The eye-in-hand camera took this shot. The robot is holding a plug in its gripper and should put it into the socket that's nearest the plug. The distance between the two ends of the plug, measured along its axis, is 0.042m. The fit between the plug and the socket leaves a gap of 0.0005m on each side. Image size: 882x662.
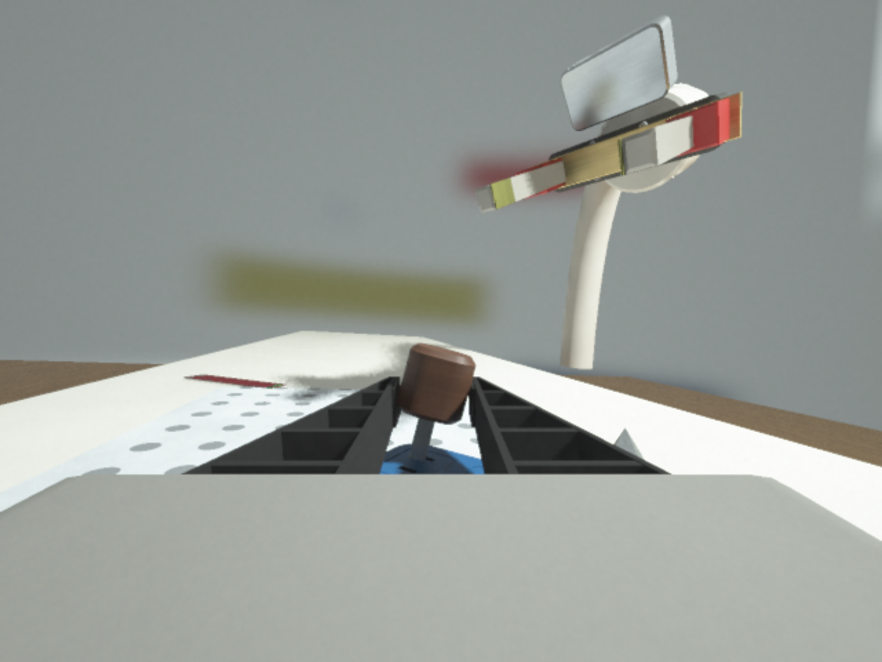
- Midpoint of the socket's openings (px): (417, 463)
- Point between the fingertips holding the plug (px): (434, 394)
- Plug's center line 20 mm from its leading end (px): (430, 404)
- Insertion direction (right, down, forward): [-0.06, 1.00, 0.02]
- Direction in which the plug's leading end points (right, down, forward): [-0.25, 0.97, 0.03]
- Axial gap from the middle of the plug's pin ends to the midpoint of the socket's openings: 1.6 mm
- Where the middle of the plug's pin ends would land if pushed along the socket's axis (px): (417, 457)

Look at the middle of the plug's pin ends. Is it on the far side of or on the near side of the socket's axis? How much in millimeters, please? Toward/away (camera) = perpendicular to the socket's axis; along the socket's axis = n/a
5.6 mm to the far side

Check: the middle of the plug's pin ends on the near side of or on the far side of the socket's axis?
Far side

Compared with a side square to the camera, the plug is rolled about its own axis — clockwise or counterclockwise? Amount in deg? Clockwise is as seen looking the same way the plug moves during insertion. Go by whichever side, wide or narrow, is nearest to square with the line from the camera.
2° counterclockwise

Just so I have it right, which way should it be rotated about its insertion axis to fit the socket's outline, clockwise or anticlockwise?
Clockwise

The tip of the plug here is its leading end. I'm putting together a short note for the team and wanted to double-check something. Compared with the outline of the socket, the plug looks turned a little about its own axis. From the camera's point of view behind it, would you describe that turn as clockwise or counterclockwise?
Counterclockwise

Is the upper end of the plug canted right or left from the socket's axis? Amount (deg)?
11° right

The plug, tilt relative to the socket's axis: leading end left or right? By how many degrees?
11° left
